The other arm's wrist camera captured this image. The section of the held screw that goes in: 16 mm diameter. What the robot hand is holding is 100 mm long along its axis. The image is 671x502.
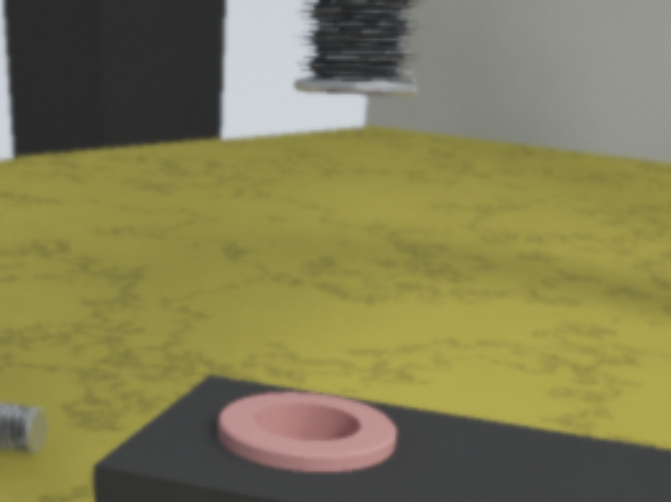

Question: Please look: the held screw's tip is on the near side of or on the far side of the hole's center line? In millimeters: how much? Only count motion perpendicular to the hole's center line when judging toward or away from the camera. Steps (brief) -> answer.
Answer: Bottom at [354, 93], hole at [307, 421]
Gap along the axis ≈ 44.6 mm
Pushed straight in, it lands at [322, 432]
Its miss has a component of 10.4 px to the near side
Scale that way ≈ 2.32 px/mm
Offset = 10.4 / 2.32 = 4.5 mm
Answer: 4.5 mm to the near side
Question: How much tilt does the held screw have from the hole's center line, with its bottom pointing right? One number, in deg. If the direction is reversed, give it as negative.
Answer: +2
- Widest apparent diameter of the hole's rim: 107 px
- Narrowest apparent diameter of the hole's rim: 37 px
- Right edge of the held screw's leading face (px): [412, 94]
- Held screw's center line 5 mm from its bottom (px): [357, 46]
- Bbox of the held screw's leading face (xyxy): [297, 90, 412, 95]
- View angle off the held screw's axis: 89°
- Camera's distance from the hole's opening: 15.8 cm
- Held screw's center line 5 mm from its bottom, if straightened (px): [358, 46]
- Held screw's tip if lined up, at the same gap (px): [336, 89]
